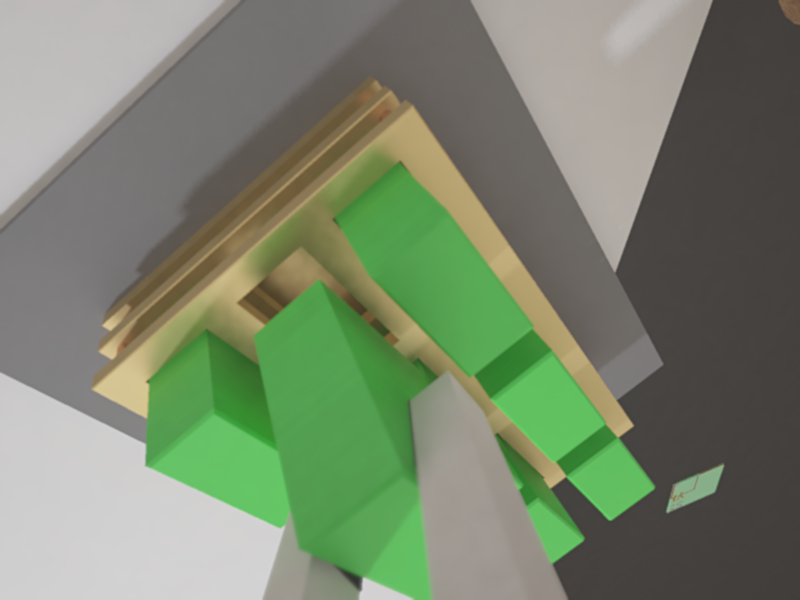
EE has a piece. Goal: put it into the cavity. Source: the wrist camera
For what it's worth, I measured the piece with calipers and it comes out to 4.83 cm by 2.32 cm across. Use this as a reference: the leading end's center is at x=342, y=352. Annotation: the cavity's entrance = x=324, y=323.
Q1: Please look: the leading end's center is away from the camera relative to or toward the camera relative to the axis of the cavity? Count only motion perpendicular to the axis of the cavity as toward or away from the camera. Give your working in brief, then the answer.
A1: Leading end at x=342, y=352, cavity at x=324, y=323
Gap along the axis ≈ 14.3 mm
Pushed straight in, it lands at x=330, y=324
Its miss has a component of 3.5 px away from the camera
Scale that way ≈ 2.6 px/mm
Offset = 3.5 / 2.6 = 1.3 mm
Answer: away

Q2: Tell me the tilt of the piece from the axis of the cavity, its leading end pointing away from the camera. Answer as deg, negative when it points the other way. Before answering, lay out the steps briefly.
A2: If it were straight, the piece would be seen about 40° from end-on
It's seen about 40° from end-on
Its back end leans 40 - 40 = 0°
Answer: 0

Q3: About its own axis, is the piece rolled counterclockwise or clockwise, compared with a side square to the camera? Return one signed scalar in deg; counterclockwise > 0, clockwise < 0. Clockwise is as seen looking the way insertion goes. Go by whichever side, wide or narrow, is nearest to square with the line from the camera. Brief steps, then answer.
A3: Across its leading end, its midline runs from x=314, y=375 to x=370, y=328
Square to the camera, that would run from x=307, y=366 to x=376, y=337
So it's rolled about 22° counterclockwise
Answer: 22
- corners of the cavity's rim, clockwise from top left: x=235, y=302, x=300, y=246, x=399, y=340, x=343, y=386
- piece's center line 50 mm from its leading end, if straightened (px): x=401, y=491
